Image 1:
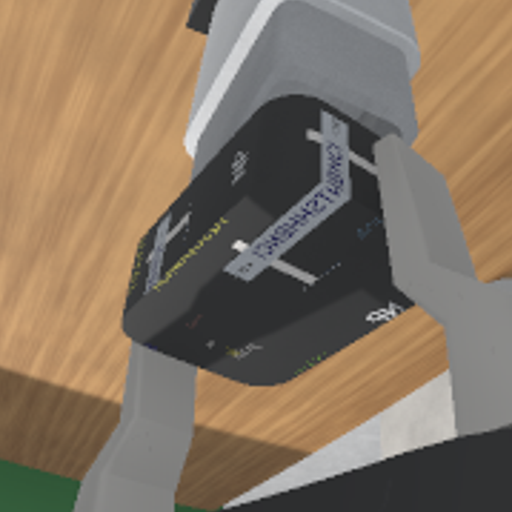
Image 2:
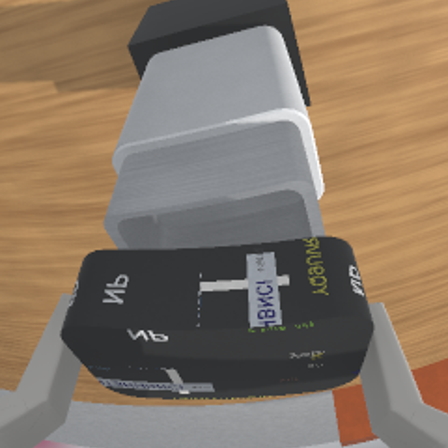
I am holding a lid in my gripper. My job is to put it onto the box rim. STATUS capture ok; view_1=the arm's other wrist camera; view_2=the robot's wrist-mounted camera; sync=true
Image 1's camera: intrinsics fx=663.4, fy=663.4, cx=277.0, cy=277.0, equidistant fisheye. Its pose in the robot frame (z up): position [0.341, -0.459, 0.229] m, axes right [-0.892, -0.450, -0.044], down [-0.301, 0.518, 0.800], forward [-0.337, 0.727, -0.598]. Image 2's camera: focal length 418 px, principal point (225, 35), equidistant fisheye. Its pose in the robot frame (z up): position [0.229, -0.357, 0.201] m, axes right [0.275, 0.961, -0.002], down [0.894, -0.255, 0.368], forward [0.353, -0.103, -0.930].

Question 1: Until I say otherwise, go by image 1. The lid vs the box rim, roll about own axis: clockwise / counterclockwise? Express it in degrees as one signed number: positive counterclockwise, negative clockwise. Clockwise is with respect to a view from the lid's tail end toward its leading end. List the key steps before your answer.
Across its leading end, its midline runs from (192, 179) to (354, 262)
Matched to the box rim, that would run from (185, 189) to (363, 254)
So it's rolled about 9° clockwise
Answer: -9
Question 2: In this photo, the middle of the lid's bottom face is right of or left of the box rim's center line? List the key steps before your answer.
Leading end at (278, 223), box rim at (292, 177)
Gap along the axis ≈ 12.9 mm
Pushed straight on, it lands at (281, 172)
Its miss has a component of 11.5 px left
Scale that way ≈ 5.24 px/mm
Offset = 11.5 / 5.24 = 2.2 mm
Answer: Left
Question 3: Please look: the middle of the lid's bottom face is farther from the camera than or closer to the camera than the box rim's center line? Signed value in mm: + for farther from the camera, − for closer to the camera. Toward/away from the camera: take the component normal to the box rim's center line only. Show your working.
Image 1: leading end at (278, 223), box rim at (292, 177)
Image 2: leading end at (221, 297), box rim at (219, 245)
Let g be the gap along the axis, d the offset away from image 1's camera, and s the offset to the right in image 1
s ≈ -2.2 mm
In image 1 it looks 8.2 mm out along the axis: 0.7 g + 0.71 d + 0.01 s = 8.2
In image 2 it looks 11.4 mm out along the axis: 0.77 g - 0.43 d - 0.47 s = 11.4
Solving: g = 12.9 mm, d = -1.1 mm
Answer: -1.1
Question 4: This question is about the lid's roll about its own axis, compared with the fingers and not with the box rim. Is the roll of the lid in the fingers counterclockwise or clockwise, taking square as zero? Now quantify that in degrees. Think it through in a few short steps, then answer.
Across its leading end, its midline runs from (192, 179) to (354, 262)
Square in the fingers, that would run from (201, 171) to (345, 267)
So it's rolled about 8° counterclockwise
Answer: Counterclockwise, 8°
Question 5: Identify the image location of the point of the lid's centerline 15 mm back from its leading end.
(274, 291)
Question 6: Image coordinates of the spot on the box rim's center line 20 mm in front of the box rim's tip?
(289, 259)
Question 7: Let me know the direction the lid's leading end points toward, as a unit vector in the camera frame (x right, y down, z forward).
[0.04, -0.80, 0.60]
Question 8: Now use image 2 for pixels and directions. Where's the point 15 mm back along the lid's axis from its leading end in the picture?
(220, 359)
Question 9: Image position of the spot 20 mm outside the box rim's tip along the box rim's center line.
(217, 320)
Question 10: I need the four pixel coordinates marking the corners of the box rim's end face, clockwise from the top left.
(96, 216), (312, 175), (330, 260), (148, 290)
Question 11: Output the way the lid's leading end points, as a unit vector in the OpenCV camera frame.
[0.00, -0.37, 0.93]
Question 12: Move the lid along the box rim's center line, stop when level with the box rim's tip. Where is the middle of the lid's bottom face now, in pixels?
(221, 251)
